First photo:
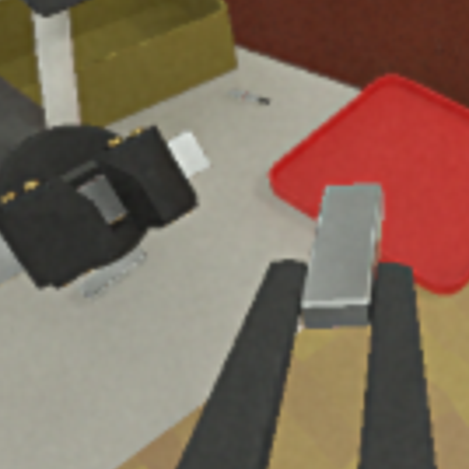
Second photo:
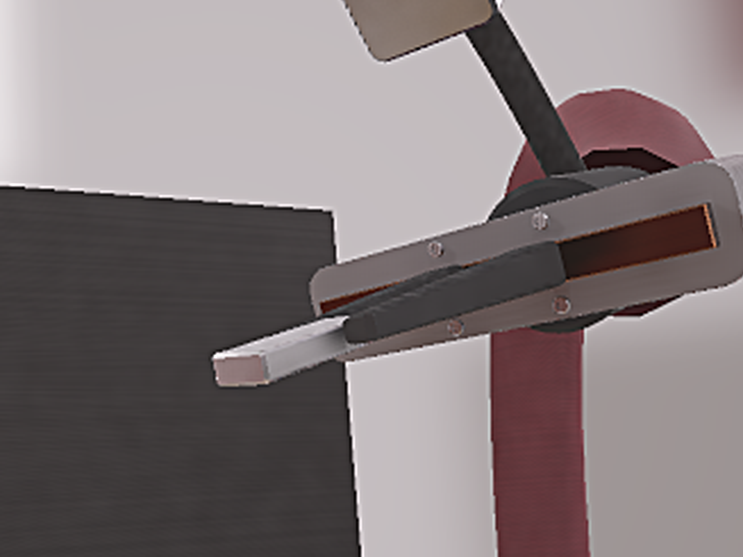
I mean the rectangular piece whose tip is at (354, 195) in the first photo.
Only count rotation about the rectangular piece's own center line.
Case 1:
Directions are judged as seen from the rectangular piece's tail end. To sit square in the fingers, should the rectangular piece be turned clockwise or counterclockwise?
Clockwise

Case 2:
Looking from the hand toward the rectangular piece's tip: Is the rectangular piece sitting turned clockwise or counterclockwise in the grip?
Counterclockwise

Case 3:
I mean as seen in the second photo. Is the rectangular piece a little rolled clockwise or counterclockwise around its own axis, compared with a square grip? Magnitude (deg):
6° clockwise
